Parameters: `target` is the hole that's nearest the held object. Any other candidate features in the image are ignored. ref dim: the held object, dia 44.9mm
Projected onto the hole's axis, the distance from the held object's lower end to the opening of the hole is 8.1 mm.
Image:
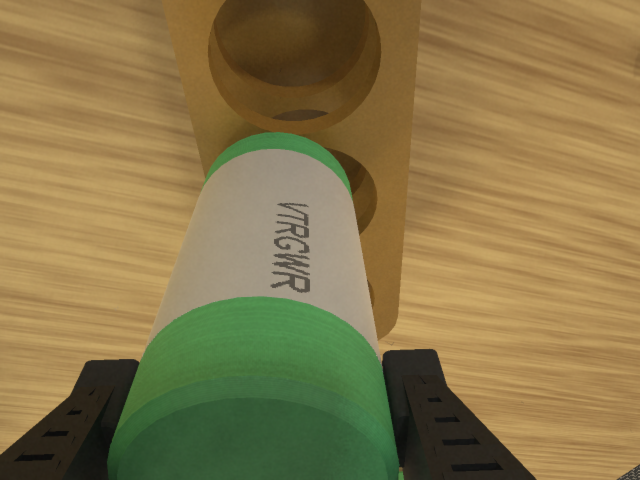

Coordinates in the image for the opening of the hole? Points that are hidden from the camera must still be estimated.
(308, 205)
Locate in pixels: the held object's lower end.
(278, 200)
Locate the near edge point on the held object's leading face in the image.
(273, 136)
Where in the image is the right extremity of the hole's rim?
(377, 201)
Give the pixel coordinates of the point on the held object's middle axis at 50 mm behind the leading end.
(269, 301)
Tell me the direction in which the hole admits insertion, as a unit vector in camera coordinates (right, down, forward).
[-0.08, -0.68, 0.73]
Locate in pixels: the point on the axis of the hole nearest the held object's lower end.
(309, 221)
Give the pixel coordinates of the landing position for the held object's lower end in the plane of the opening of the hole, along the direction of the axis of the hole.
(277, 184)
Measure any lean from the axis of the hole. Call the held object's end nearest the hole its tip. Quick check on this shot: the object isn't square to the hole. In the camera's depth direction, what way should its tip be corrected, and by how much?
Toward the camera, 12°
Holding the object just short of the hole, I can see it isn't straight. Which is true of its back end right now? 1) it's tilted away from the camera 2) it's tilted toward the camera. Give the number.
2
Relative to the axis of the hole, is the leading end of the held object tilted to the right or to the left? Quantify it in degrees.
Right, 2°
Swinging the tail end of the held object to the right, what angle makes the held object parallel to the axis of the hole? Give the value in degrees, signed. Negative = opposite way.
+2
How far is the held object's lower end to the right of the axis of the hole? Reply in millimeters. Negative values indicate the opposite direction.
-9.4
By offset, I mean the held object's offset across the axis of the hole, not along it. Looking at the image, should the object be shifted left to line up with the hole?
No
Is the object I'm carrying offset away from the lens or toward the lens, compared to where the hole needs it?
It's offset toward the lens.
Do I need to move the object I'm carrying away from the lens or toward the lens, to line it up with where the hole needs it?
I need to move it away from the lens.
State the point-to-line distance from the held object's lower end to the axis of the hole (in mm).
13.5 mm
